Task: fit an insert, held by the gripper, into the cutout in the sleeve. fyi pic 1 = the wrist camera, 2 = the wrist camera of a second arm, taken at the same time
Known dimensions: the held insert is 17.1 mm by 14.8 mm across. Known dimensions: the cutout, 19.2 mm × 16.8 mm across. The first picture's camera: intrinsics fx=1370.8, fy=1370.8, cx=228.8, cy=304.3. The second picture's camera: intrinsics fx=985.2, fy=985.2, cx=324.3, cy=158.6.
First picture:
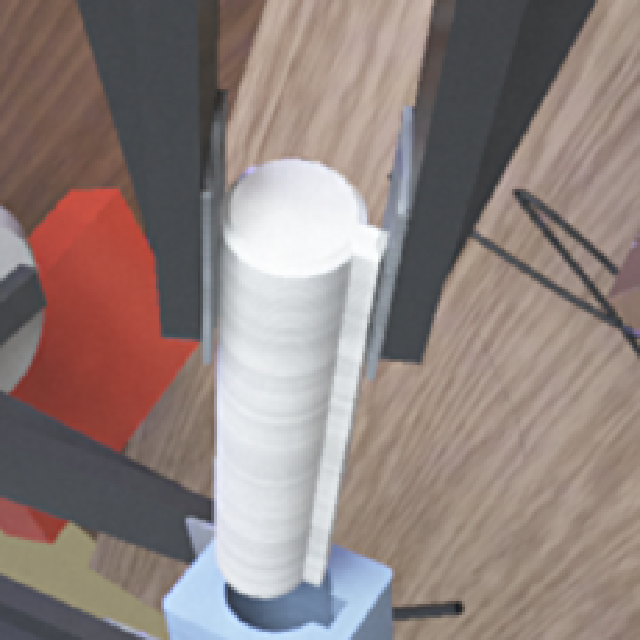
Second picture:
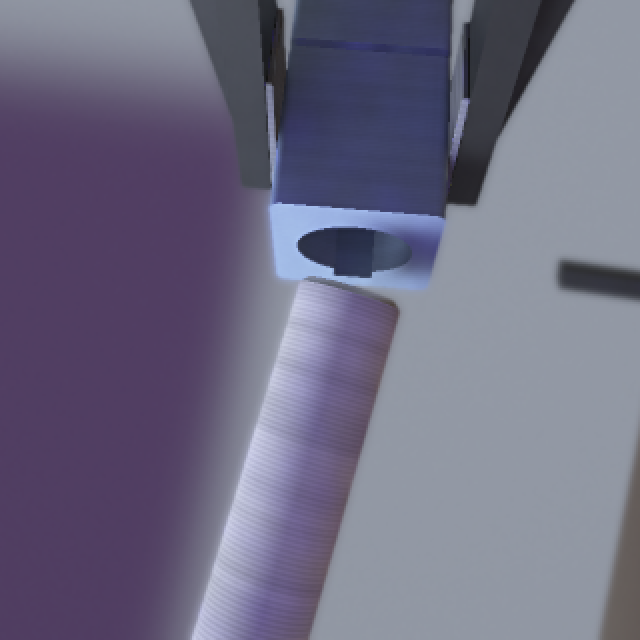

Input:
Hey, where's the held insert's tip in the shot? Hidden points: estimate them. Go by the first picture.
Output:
(263, 554)
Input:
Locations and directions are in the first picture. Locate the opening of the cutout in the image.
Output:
(277, 588)
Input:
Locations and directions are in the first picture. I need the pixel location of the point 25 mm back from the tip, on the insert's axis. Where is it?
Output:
(269, 482)
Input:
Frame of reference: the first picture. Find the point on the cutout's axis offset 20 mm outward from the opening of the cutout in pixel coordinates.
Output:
(268, 499)
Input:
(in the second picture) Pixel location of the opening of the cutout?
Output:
(354, 250)
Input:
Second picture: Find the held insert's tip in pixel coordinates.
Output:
(351, 289)
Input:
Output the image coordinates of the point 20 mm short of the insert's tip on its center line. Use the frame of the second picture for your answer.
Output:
(310, 431)
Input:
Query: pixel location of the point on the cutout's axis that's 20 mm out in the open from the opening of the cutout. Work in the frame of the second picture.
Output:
(343, 387)
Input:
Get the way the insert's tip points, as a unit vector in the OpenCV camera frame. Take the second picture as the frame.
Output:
[0.29, -0.94, 0.20]
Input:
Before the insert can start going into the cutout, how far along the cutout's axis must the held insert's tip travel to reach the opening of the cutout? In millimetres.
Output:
7 mm
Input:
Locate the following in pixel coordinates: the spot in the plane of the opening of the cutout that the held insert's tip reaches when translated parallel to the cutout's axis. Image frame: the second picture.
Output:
(355, 245)
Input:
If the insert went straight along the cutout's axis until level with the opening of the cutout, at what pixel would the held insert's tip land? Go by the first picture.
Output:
(266, 582)
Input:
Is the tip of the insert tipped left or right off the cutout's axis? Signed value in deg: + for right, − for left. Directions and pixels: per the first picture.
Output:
-5
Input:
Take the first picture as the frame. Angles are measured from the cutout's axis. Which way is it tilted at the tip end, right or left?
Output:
left
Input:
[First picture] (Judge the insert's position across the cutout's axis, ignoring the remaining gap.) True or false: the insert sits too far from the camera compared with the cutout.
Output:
True
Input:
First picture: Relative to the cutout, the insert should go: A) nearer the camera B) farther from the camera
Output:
A
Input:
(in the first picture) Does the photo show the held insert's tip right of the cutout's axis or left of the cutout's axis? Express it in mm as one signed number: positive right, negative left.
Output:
-2
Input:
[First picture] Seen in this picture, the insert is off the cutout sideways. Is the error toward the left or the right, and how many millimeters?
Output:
Toward the left, 2 mm
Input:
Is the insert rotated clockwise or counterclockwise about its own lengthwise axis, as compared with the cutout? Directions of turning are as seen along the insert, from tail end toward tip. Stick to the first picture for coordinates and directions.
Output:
counterclockwise
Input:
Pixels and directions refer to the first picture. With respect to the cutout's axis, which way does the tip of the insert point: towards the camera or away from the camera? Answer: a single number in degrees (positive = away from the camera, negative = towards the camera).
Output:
18
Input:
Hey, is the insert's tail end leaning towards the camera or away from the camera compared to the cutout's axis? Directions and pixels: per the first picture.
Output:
towards
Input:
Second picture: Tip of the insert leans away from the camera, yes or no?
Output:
No
